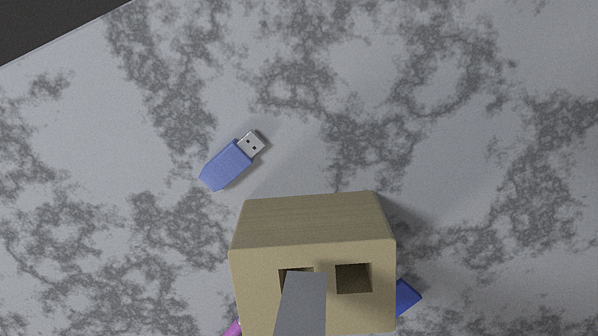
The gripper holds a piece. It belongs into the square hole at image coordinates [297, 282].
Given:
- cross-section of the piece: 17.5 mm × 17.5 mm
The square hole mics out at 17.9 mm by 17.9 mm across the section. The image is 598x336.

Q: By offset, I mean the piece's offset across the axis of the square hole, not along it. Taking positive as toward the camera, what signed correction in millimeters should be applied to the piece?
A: -13.4 mm
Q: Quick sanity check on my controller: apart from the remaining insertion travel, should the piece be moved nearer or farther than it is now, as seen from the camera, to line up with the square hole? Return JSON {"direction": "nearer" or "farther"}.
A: {"direction": "farther"}
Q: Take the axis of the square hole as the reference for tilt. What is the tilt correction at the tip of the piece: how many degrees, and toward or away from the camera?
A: 7° toward the camera
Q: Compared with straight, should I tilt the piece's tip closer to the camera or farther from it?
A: Closer to the camera.
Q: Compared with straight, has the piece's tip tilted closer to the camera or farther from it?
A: Farther from the camera.
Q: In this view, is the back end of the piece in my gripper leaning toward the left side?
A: Yes
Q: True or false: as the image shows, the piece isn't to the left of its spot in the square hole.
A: True
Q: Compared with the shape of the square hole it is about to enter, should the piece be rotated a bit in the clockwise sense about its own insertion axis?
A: No
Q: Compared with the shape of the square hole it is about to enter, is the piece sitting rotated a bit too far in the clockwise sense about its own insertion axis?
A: Yes
